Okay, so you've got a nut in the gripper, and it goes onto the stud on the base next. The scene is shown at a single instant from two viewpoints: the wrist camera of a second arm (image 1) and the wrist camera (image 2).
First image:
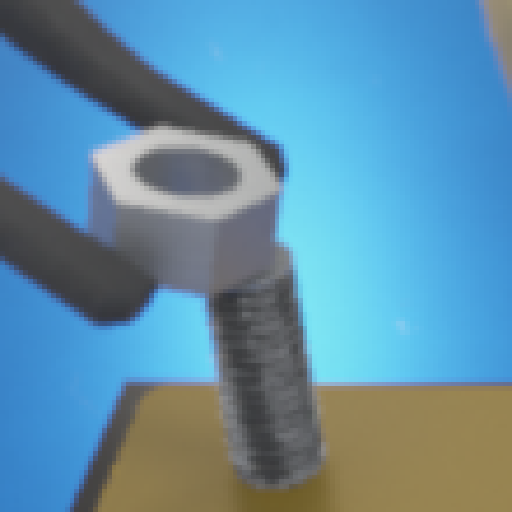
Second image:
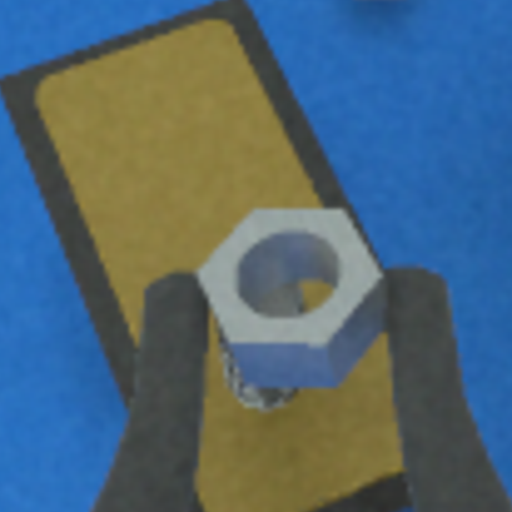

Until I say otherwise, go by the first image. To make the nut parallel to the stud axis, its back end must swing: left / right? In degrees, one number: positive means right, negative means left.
-14
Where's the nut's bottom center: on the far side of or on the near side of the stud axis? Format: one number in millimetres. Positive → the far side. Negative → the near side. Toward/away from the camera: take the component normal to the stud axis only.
-1
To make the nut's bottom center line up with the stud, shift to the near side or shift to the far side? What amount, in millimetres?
far side, 1 mm
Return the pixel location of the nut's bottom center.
(179, 249)
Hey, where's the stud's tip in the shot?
(245, 259)
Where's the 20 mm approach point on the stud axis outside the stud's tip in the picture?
(213, 73)
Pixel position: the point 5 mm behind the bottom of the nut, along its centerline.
(183, 204)
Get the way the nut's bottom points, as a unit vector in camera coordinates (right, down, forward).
[-0.08, 0.92, 0.39]
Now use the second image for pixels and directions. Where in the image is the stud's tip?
(258, 296)
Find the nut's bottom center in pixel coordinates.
(301, 321)
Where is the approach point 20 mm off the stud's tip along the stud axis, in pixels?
(249, 208)
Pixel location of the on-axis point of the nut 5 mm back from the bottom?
(293, 294)
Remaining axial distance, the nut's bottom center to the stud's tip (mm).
3 mm
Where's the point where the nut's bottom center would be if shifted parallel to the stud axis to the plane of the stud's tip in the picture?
(301, 331)
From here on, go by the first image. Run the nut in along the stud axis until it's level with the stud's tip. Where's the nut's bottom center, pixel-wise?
(183, 274)
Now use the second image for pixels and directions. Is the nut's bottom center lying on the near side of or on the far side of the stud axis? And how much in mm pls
near side, 4 mm
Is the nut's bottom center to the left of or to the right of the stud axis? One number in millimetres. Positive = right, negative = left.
4
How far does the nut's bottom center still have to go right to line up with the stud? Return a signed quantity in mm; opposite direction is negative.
-4
